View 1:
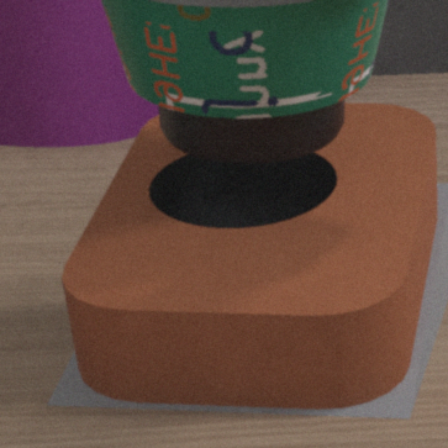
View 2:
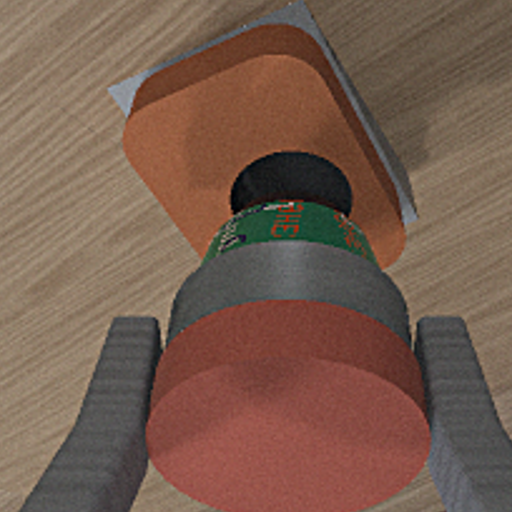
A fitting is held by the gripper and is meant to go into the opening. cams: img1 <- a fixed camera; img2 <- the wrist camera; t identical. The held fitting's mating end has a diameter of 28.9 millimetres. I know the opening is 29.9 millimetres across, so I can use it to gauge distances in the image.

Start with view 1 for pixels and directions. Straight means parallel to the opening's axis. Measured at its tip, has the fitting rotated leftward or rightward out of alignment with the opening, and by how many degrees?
Leftward, 2°
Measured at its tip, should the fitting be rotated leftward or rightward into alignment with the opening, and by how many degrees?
Rightward, 2°
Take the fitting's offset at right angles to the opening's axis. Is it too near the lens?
No
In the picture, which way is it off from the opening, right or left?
right
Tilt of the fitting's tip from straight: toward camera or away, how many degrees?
Toward, 2°
